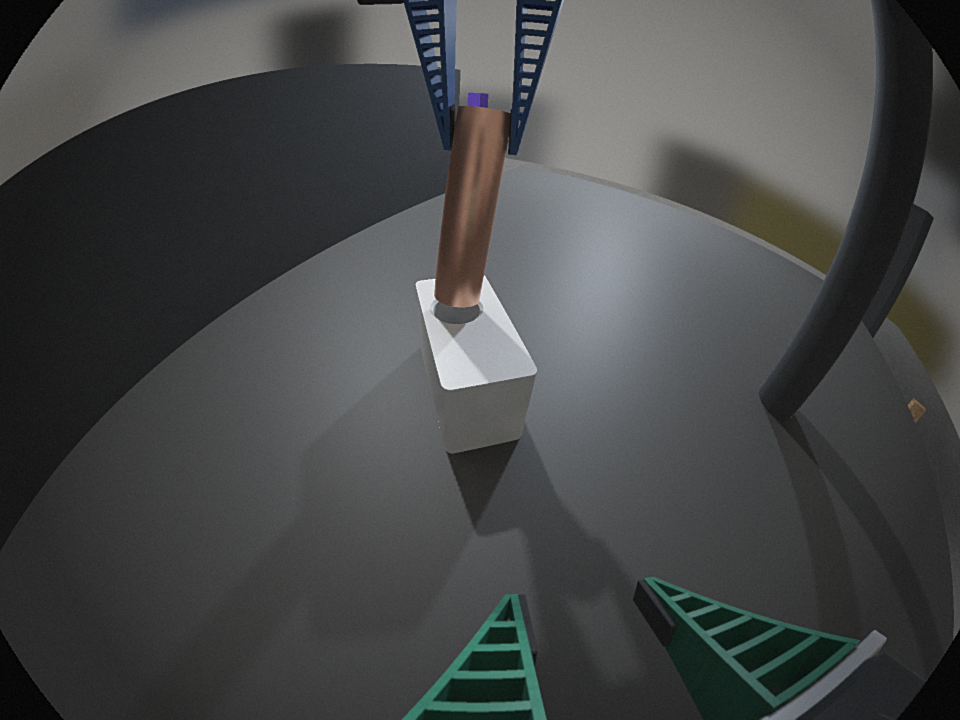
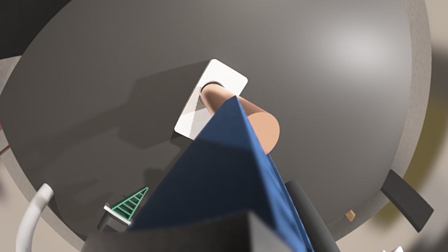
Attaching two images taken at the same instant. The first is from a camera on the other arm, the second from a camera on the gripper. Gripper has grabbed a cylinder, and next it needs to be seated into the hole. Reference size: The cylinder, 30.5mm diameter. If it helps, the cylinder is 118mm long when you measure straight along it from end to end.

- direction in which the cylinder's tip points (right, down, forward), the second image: [-0.28, -0.37, 0.89]
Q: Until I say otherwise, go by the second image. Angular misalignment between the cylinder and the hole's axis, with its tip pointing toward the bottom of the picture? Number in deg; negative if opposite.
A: 1
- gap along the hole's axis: 9 mm
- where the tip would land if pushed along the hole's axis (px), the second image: (212, 94)
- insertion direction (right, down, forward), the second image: [-0.11, -0.39, 0.91]
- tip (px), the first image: (456, 296)
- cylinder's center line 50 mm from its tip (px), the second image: (224, 106)
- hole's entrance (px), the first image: (456, 307)
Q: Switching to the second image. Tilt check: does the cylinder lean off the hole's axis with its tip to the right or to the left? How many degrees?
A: left, 10°
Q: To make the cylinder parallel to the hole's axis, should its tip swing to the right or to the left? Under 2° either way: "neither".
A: right
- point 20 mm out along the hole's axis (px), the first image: (456, 282)
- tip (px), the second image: (212, 95)
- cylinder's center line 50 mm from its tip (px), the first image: (467, 222)
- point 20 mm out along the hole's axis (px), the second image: (213, 98)
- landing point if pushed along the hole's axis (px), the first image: (456, 307)
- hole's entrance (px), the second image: (212, 94)
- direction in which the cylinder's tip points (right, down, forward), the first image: [-0.15, 0.80, 0.58]
